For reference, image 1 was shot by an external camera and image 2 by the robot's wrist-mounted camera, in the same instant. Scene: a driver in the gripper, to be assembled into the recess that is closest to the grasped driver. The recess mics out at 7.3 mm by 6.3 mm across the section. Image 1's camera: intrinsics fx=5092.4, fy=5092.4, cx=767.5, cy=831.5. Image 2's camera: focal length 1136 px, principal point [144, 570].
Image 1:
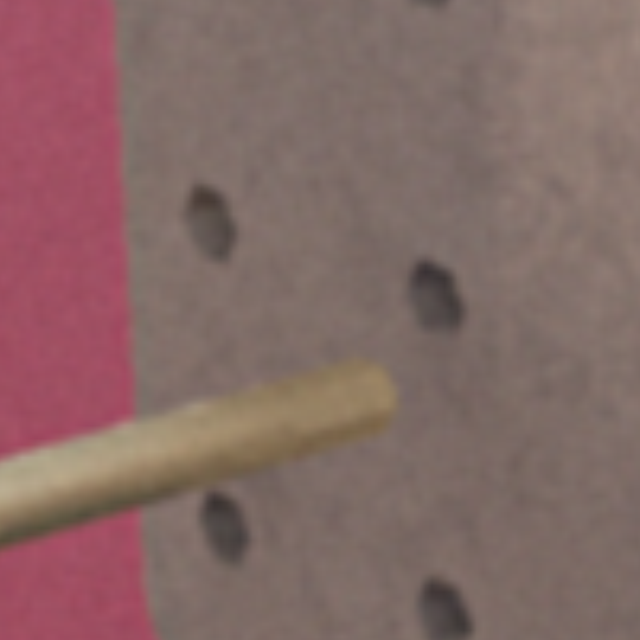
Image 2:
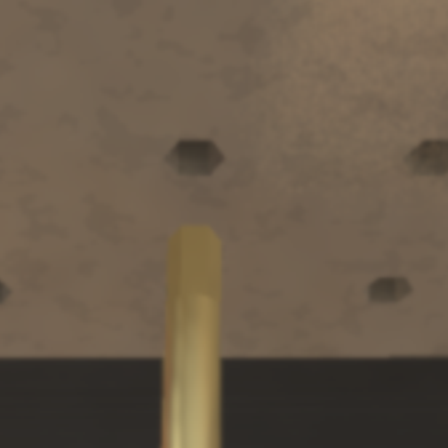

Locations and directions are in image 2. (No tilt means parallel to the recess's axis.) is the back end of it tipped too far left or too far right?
left
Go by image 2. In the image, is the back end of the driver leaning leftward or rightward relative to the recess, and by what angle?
Leftward, 2°
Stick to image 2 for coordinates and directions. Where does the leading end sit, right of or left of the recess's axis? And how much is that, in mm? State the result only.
0 mm
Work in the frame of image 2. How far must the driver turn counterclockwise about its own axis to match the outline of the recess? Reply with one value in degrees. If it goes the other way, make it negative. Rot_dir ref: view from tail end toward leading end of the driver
0
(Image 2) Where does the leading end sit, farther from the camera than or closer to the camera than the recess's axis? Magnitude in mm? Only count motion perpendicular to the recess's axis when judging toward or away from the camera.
Farther, 6 mm
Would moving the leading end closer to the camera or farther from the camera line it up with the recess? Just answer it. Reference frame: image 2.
Closer
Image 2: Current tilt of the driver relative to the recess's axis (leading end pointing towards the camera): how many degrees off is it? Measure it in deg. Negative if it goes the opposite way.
0
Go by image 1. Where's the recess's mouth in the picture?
[435, 301]
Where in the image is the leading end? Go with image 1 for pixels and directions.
[376, 393]
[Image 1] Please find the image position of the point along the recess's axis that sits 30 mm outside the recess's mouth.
[138, 393]
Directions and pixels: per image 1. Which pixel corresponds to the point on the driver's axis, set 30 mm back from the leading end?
[67, 486]
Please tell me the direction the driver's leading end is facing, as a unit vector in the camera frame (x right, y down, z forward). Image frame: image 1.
[0.72, -0.29, 0.63]
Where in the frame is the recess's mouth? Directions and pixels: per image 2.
[194, 158]
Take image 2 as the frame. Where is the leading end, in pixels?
[194, 237]
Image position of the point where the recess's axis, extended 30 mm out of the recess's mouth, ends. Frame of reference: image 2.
[198, 388]
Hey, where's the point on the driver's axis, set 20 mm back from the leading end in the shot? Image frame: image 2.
[191, 386]
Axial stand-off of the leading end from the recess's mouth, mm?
6 mm
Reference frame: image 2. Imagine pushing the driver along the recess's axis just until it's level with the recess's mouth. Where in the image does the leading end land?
[193, 192]
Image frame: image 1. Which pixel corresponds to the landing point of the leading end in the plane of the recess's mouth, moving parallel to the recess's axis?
[438, 374]
